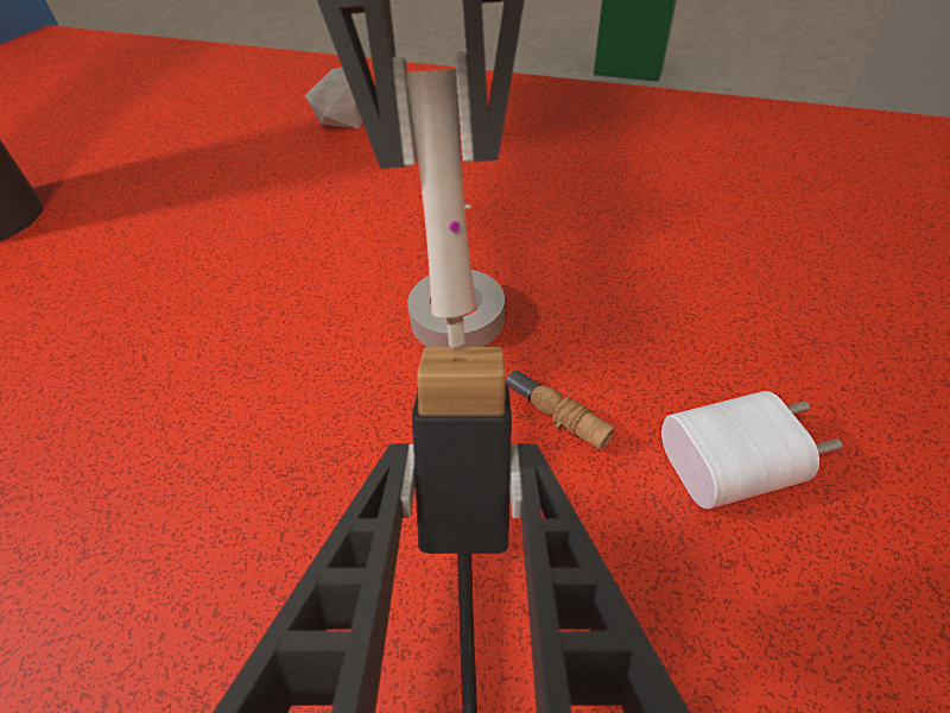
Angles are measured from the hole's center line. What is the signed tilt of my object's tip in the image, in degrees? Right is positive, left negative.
4.1°
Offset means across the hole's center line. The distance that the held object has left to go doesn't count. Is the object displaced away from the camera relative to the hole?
Yes
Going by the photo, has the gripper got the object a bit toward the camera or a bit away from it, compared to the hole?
A bit away from the camera, 4 mm.
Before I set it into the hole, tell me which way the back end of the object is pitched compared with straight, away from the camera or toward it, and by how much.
Toward the camera by 3.9°
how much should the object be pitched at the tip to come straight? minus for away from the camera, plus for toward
+3.9°
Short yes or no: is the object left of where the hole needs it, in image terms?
Yes
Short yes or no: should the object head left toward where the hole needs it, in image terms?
No
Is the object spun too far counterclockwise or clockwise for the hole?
Counterclockwise
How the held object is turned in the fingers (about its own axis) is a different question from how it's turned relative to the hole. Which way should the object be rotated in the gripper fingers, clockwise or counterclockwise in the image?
Clockwise
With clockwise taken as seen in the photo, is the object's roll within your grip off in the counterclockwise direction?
Yes
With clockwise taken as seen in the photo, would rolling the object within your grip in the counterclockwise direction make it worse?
Yes
